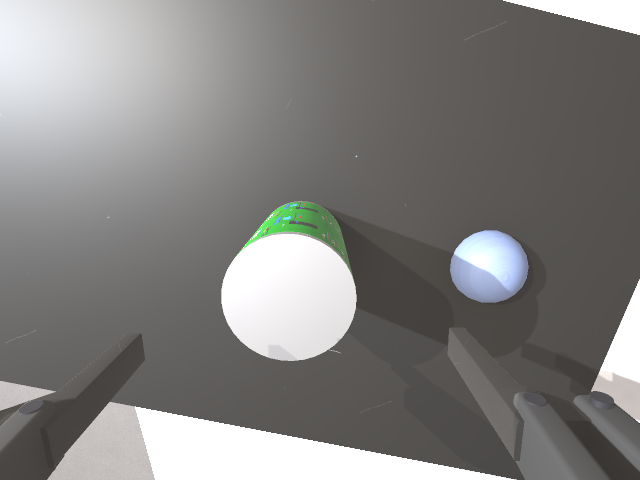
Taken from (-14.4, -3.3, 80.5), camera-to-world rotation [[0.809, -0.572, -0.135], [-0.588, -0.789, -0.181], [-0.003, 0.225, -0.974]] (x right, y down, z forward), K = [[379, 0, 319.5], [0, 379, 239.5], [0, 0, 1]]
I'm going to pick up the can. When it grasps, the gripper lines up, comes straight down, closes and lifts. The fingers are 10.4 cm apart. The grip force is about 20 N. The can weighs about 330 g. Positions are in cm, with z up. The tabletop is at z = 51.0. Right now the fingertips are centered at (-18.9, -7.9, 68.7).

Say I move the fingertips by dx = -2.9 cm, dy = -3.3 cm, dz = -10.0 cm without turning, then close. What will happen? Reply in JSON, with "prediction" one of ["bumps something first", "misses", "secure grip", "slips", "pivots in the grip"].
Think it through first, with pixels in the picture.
Open fingertips: (217, 331) and (383, 328)
Their height above the table: 7.8 cm
Way in: clear.
The fingers overlap it by 4.2 cm from their tips.
They meet a corner or a slope.
That's too steep for friction to hold.
Answer: {"prediction": "slips"}
